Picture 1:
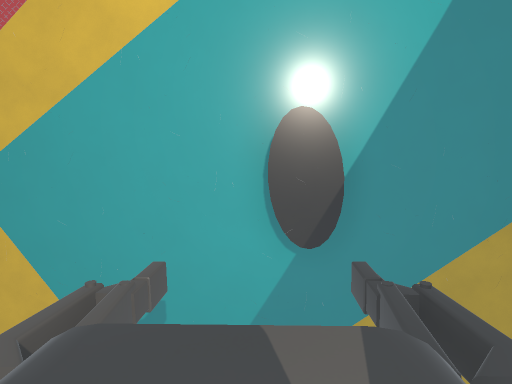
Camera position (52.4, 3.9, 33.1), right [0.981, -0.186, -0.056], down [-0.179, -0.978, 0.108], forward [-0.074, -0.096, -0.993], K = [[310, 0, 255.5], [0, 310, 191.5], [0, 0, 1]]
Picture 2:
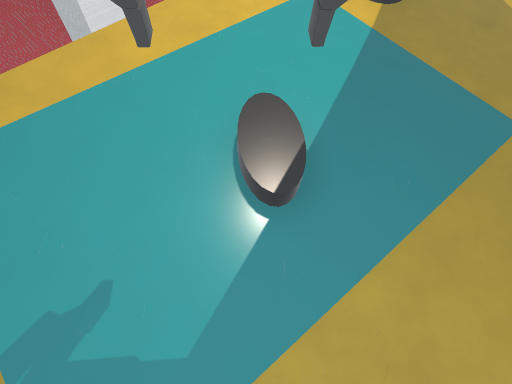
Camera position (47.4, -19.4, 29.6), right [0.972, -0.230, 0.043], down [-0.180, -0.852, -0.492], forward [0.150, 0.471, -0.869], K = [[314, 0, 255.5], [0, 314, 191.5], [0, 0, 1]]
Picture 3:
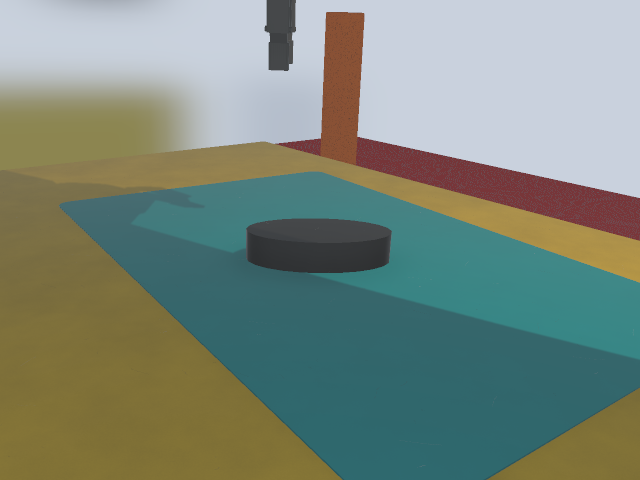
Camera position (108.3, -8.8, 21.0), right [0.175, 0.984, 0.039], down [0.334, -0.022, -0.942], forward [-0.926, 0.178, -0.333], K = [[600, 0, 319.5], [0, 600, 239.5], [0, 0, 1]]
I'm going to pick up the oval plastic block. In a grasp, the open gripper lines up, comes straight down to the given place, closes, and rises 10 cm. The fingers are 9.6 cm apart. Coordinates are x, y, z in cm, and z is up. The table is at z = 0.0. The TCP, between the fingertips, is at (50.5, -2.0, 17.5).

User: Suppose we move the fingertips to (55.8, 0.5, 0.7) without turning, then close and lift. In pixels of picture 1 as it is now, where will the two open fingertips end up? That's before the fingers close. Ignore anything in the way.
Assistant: (265, 185) and (358, 183)

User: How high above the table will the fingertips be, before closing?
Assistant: 0.7 cm

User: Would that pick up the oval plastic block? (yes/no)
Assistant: yes
